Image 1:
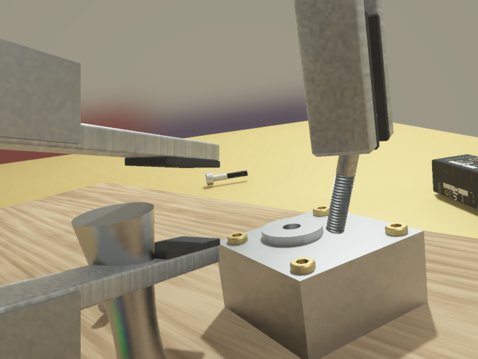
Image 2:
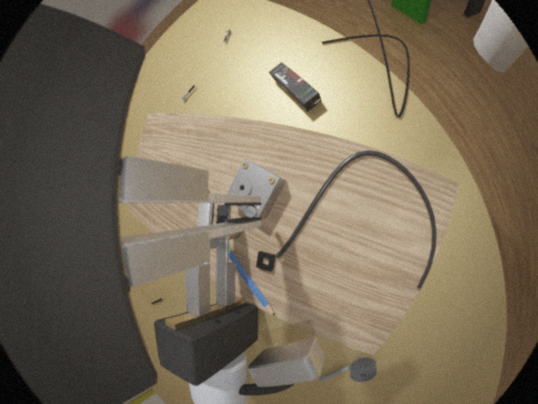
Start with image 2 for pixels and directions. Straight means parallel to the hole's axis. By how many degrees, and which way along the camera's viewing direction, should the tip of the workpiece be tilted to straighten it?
16.2° toward the camera

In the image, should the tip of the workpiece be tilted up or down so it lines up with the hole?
down

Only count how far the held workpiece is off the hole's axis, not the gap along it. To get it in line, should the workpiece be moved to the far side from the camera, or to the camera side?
To the far side from the camera, 22.3 mm.

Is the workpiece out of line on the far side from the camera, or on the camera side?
On the camera side, 22.3 mm.

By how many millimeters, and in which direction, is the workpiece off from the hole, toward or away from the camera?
22.3 mm toward the camera

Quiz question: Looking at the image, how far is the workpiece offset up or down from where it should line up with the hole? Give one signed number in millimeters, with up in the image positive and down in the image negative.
-19.4 mm
